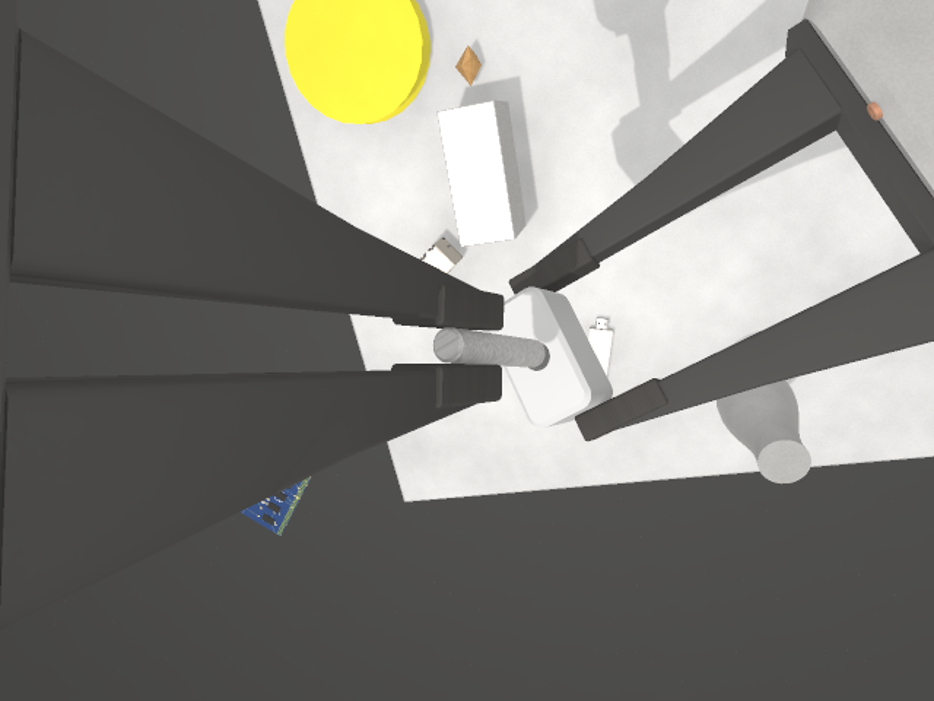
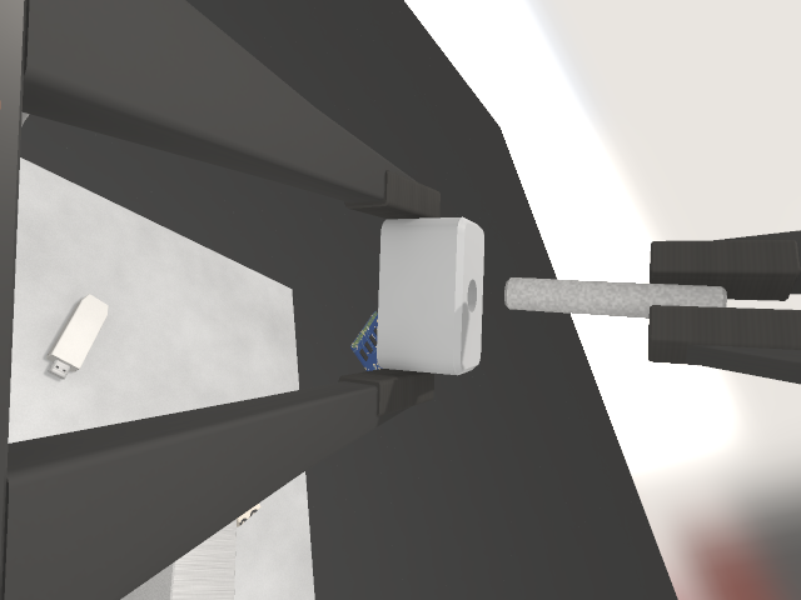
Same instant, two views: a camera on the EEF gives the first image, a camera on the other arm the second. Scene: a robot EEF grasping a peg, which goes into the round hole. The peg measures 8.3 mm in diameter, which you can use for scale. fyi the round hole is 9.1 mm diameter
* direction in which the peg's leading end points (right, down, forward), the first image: [0.50, 0.06, 0.87]
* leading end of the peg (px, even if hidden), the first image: (533, 353)
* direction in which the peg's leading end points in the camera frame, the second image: [-0.91, -0.05, 0.41]
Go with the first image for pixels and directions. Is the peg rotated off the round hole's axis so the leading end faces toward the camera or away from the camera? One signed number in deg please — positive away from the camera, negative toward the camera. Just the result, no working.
-0.1
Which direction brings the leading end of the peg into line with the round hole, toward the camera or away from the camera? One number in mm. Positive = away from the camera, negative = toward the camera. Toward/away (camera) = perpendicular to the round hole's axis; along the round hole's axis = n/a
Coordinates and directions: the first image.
3.5
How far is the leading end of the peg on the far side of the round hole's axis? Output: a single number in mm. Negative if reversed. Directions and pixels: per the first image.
-3.5
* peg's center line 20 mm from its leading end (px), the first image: (503, 350)
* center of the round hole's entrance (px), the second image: (472, 295)
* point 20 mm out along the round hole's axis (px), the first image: (508, 355)
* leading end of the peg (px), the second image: (507, 293)
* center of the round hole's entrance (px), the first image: (536, 356)
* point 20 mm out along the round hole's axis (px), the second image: (547, 298)
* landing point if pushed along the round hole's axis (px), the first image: (546, 353)
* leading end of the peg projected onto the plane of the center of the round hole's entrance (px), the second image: (468, 292)
